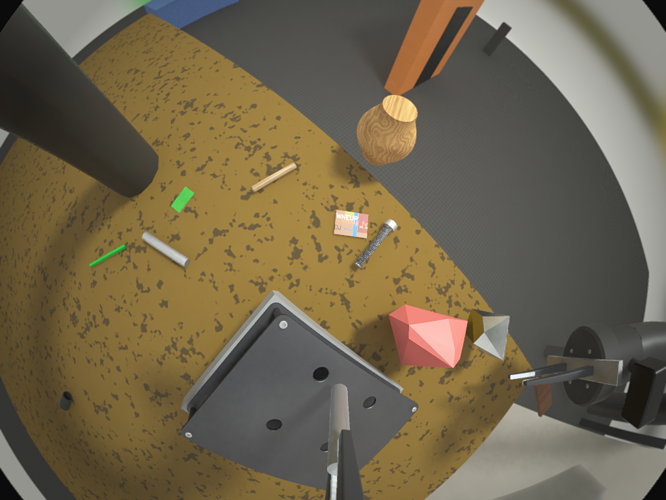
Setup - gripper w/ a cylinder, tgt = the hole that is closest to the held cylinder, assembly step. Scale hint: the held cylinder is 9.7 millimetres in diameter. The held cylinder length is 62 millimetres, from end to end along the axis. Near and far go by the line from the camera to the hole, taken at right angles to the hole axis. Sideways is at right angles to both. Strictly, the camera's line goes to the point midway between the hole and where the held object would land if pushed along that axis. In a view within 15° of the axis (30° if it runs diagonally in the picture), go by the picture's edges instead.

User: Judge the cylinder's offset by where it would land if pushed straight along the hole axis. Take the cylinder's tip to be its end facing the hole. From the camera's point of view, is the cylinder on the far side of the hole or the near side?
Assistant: The far side
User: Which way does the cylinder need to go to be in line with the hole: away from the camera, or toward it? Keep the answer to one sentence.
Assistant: It needs to go toward the camera.
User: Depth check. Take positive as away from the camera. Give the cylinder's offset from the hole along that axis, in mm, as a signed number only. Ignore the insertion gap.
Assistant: +9.6
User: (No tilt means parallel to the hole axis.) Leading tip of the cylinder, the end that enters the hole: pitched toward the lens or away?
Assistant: Away
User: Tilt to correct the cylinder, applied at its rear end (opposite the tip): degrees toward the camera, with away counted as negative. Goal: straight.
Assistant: -11°
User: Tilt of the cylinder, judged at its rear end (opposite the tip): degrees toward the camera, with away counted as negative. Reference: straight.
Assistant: 11°
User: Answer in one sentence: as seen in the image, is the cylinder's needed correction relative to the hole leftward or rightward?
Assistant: Its needed correction is leftward.
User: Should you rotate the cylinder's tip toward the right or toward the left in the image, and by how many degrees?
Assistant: Toward the left, 19°
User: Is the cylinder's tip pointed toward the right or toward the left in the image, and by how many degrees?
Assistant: Toward the right, 19°
